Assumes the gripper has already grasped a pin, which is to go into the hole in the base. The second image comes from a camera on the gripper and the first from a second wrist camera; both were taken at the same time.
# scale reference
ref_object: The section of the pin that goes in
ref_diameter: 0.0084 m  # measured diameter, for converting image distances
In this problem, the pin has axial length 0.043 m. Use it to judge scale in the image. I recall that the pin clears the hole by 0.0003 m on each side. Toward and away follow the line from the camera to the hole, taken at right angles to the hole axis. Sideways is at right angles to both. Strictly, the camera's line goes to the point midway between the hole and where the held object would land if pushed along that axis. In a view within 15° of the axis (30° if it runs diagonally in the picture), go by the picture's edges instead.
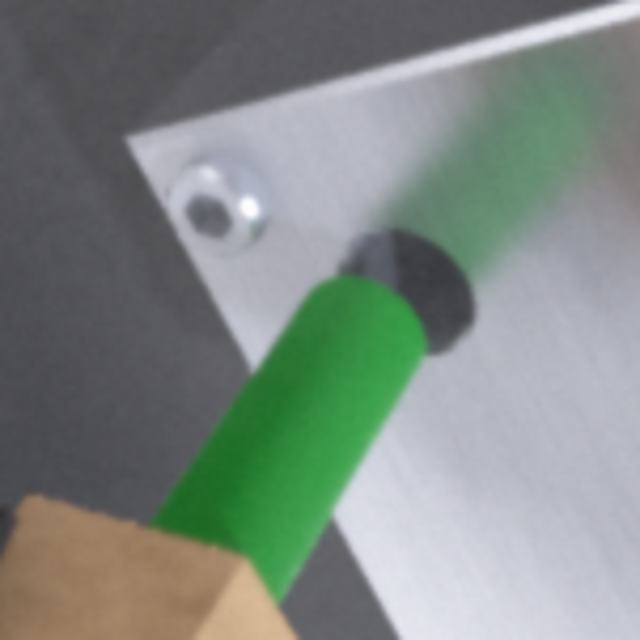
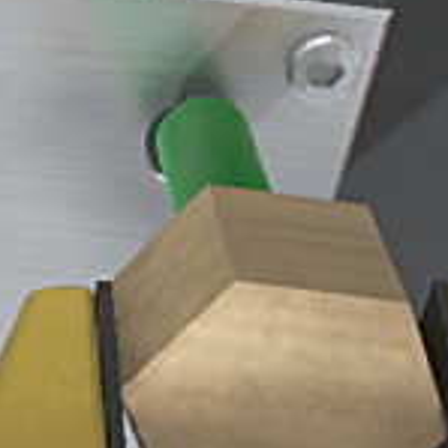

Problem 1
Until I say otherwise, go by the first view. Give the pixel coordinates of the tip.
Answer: (367, 323)
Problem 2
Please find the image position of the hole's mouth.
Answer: (406, 292)
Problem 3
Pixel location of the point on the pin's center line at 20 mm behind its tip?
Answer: (222, 550)
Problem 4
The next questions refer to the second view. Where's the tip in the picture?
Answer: (202, 134)
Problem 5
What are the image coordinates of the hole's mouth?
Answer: (196, 143)
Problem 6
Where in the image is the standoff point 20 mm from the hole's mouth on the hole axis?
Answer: (242, 257)
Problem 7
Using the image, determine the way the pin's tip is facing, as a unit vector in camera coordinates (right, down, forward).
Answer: [0.00, -0.49, 0.87]
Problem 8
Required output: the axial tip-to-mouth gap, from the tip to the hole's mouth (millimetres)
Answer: 2.2 mm
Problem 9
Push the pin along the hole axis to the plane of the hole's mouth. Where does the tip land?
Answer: (197, 123)
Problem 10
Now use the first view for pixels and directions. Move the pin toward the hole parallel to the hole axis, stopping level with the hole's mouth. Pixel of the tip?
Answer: (383, 302)
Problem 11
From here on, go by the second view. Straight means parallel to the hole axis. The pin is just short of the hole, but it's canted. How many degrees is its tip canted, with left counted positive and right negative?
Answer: -3°
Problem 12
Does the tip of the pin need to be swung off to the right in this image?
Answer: No.
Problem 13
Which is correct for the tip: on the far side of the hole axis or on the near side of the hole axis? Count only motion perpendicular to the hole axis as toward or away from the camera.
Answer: near side
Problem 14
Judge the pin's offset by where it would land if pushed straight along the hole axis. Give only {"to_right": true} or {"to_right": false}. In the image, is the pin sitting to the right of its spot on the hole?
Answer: {"to_right": true}
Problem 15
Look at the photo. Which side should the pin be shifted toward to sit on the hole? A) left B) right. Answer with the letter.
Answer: A
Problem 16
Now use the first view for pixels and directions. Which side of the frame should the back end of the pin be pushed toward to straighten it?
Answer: Left
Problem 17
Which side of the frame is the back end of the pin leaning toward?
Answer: Right
